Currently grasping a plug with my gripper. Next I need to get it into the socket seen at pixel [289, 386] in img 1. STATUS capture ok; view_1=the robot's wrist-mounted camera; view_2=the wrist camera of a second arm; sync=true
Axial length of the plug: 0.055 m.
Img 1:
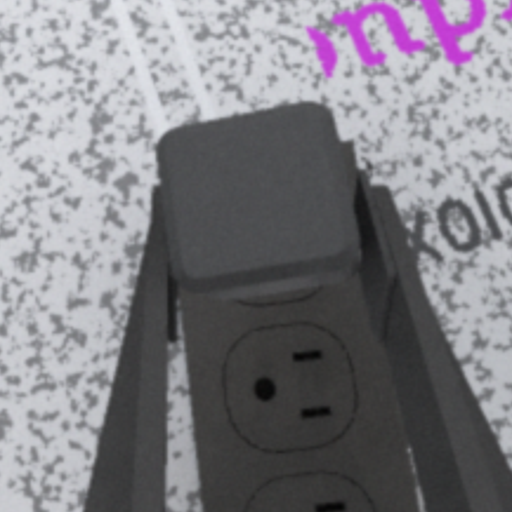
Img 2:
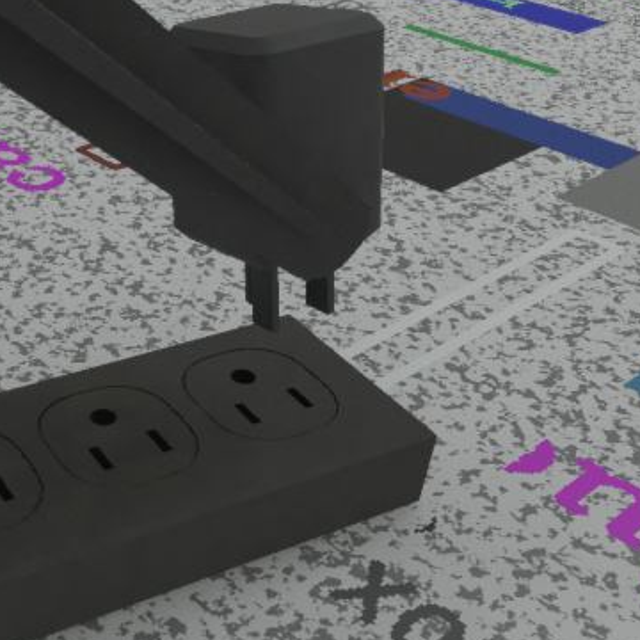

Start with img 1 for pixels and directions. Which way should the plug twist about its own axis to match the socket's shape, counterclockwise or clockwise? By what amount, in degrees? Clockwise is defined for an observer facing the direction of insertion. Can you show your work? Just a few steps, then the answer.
Across its tip, its midline runs from (246, 236) to (319, 223)
Matched to the socket, that would run from (246, 235) to (319, 224)
So it's rolled about 2° counterclockwise
So: Clockwise, 2°

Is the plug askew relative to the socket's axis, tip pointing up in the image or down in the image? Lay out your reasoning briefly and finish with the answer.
Tip at (282, 230)
50 mm back along its center line: (255, 197)
If it were straight, that would be at (313, 177)
The difference has a component of 19.3 px down in the image
At about 5.81 px/mm, that's 19.3 / 5.81 = 3.3 mm
Its tail end leans asin(3.3 / 50) = 4° that way, so its tip points up in the image
So: Up

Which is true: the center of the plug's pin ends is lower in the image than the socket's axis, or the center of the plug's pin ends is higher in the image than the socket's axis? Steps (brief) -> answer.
Tip at (282, 230), socket at (289, 386)
Gap along the axis ≈ 20.3 mm
Pushed straight in, it lands at (274, 244)
Its miss has a component of 141.7 px up in the image
Scale that way ≈ 4.26 px/mm
Offset = 141.7 / 4.26 = 33.3 mm
So: Higher

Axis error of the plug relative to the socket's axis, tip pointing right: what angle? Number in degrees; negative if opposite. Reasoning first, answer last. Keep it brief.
Tip at (282, 230)
50 mm back along its center line: (255, 197)
If it were straight, that would be at (313, 177)
The difference has a component of 58.3 px left
At about 5.97 px/mm, that's 58.3 / 5.97 = 9.8 mm
Its tail end leans asin(9.8 / 50) = 11° that way, so its tip points right
So: 11

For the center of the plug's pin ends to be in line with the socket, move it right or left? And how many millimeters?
Right, 2.6 mm

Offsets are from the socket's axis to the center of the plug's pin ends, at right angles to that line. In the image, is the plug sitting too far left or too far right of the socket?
Left
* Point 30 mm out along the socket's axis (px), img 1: (306, 385)
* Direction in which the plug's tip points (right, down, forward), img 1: [0.20, 0.24, 0.95]
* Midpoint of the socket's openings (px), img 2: (117, 434)
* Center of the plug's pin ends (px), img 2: (276, 310)
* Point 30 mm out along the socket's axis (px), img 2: (125, 302)
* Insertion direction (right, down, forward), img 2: [-0.01, 0.82, 0.58]
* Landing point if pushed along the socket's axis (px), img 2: (263, 394)

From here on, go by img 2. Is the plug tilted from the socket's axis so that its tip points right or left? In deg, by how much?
Right, 9°

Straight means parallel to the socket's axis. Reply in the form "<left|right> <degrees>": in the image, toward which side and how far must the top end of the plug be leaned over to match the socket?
right 9
